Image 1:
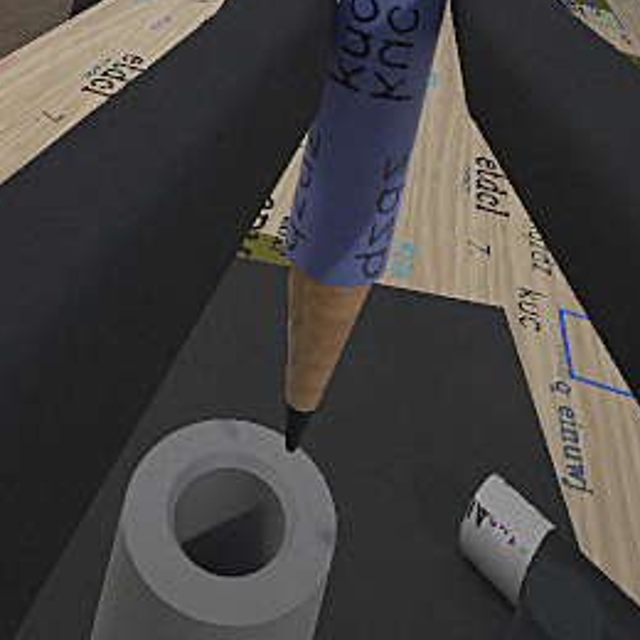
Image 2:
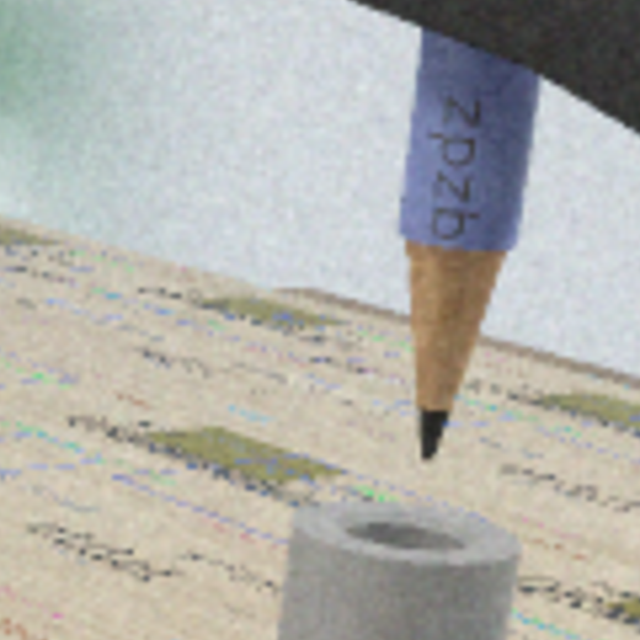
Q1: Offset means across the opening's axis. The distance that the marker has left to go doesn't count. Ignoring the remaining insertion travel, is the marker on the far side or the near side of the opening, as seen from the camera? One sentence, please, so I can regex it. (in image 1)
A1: It is on the far side.
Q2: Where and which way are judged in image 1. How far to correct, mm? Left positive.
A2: 4.5 mm
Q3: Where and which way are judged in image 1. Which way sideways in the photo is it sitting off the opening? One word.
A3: right
